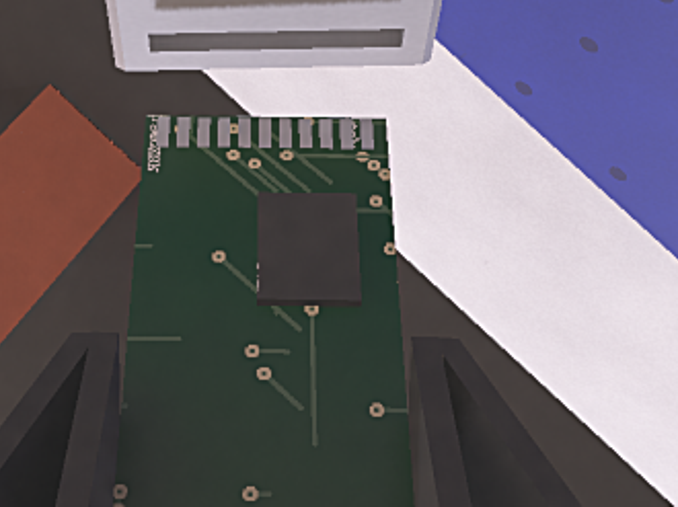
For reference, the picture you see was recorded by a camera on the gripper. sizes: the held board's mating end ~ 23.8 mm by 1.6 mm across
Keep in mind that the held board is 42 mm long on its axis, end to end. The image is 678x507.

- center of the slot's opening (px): (276, 40)
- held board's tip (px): (265, 120)
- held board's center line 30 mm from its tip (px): (264, 402)
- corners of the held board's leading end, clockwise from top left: (145, 113), (386, 116), (385, 127), (146, 124)
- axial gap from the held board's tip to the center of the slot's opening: 9 mm
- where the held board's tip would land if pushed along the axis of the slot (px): (263, 42)
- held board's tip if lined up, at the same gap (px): (279, 118)
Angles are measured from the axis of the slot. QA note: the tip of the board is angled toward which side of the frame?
Right
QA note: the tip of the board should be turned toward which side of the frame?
Left
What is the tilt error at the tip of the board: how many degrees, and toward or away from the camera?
14° away from the camera
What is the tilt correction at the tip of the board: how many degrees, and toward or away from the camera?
14° toward the camera
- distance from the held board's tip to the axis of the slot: 1 mm
